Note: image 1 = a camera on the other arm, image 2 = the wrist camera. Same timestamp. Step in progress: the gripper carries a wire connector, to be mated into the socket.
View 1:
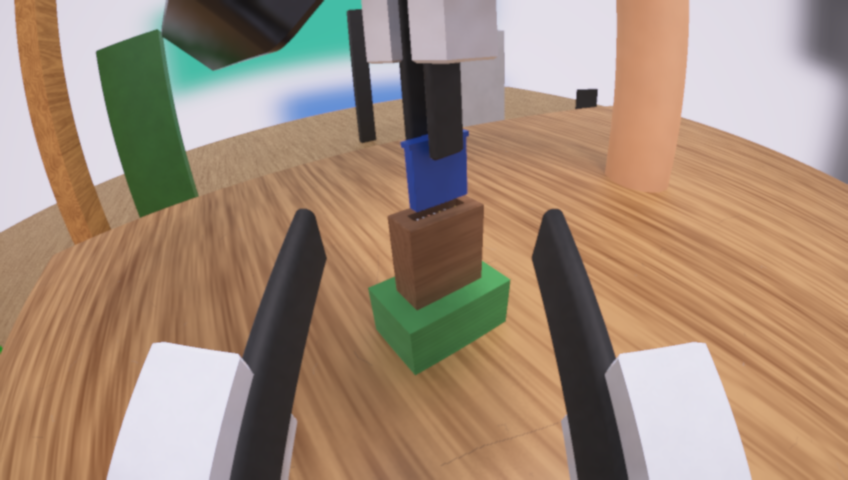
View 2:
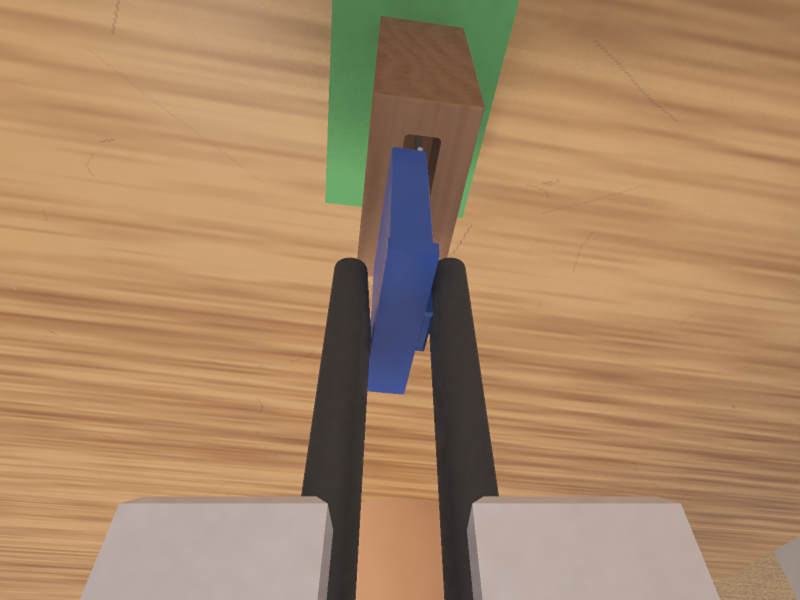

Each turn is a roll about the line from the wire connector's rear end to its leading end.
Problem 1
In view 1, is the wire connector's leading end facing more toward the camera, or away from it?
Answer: Away

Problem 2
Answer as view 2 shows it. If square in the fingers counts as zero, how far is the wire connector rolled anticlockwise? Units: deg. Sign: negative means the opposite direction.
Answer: -8

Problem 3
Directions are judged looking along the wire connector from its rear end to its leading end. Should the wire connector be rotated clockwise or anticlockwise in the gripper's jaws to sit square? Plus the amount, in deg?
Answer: 8° anticlockwise

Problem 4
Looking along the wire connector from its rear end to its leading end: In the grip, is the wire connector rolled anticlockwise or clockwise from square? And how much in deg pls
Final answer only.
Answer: 8° clockwise
